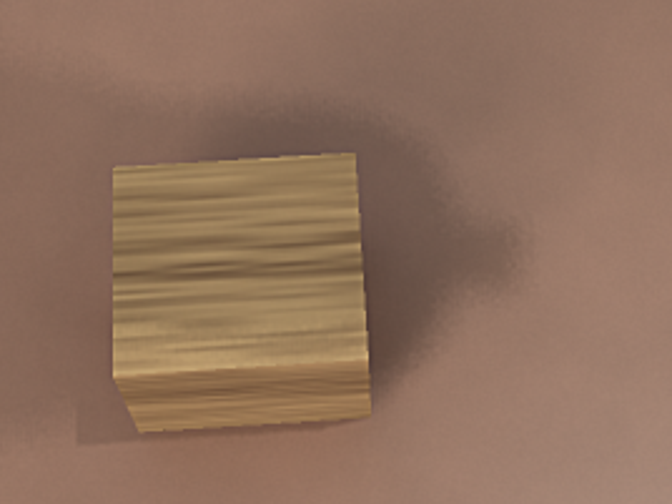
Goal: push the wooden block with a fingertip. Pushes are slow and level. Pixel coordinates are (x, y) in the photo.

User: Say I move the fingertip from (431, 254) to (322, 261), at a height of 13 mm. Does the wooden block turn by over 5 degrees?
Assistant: Yes
